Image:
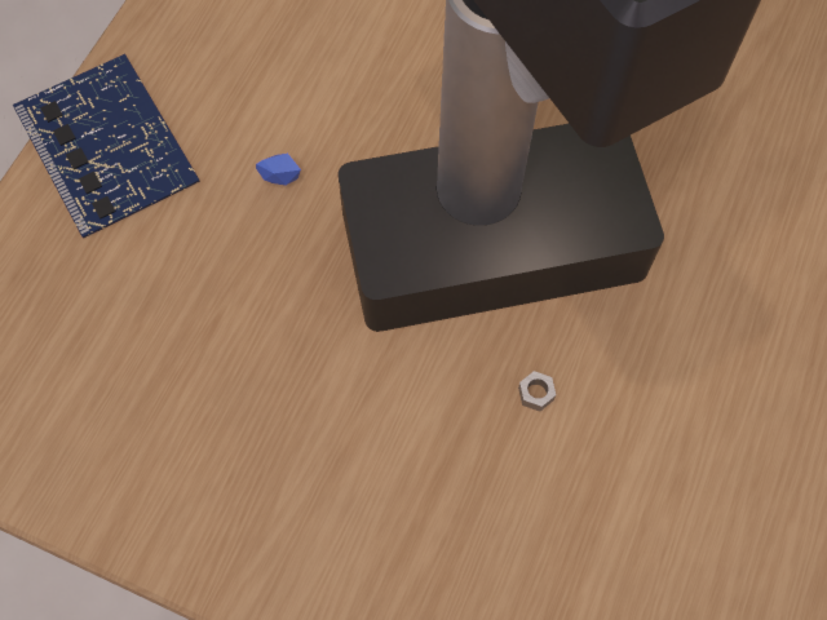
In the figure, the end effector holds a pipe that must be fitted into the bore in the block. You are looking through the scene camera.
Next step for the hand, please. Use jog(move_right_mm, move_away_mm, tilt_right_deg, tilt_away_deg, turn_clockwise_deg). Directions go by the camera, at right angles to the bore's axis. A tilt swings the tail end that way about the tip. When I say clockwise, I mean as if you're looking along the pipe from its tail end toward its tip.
jog(0.0, 0.2, 0, 0, 0)

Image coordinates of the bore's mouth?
(478, 187)

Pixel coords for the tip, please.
(478, 188)

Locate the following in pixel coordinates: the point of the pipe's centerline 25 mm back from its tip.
(482, 154)

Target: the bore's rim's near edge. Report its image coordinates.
(474, 225)

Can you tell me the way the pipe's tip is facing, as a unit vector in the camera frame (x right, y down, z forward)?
[0.00, 0.40, 0.92]

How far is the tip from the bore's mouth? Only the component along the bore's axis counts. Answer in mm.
0.2 mm

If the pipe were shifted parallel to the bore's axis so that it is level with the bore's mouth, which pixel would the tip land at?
(478, 188)

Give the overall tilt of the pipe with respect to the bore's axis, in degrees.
0
